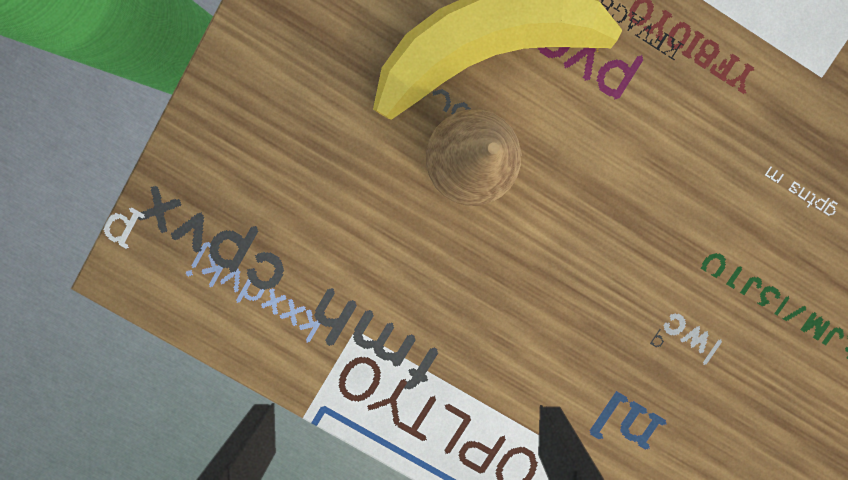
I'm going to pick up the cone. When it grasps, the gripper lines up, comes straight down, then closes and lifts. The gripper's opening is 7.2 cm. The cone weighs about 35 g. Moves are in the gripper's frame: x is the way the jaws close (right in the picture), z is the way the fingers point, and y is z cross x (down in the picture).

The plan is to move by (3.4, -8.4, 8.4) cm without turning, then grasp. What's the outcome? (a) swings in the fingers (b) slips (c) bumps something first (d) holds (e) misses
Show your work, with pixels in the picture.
Open fingertips: (410, 142) and (579, 143)
Their height above the table: 5.5 cm
Way in: clear.
The fingers overlap it by 2.1 cm from their tips.
Width at the pads: 1.6 cm
Once gripped, the pads press on it about 15° from head-on.
Weight: about 35 g
Center of mass: (477, 156), 0.2 cm horizontally from the middle of where it's gripped
The pads can hold that.
Answer: d
